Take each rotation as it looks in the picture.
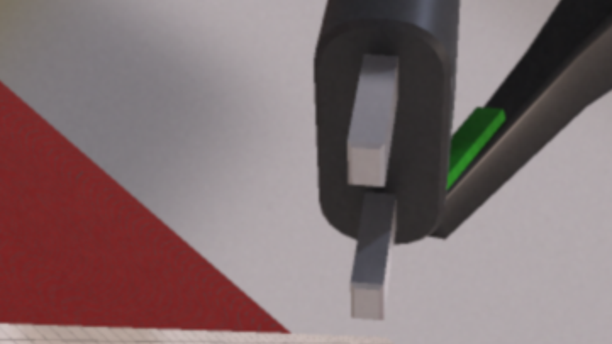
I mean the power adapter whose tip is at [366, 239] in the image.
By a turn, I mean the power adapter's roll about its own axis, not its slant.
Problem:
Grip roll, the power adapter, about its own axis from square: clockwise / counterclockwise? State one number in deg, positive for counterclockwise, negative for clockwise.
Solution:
-17
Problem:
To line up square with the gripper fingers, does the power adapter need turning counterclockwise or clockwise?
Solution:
Counterclockwise
